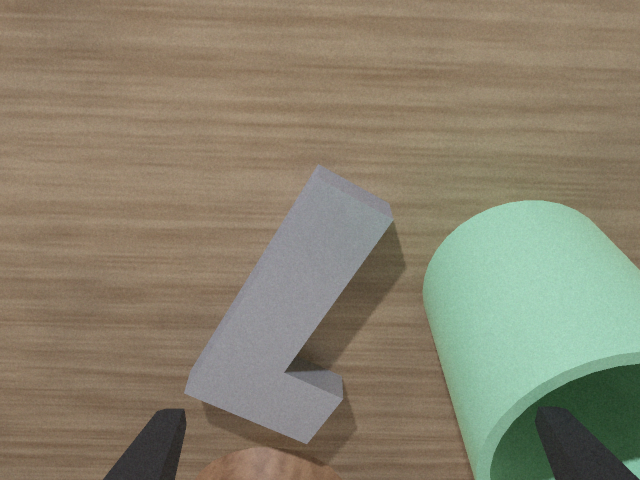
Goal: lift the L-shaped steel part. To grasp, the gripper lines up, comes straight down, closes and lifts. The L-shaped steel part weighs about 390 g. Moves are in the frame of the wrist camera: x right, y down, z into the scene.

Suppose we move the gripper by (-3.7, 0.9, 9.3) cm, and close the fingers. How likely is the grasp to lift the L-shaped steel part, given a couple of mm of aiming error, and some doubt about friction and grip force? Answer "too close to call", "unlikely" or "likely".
too close to call
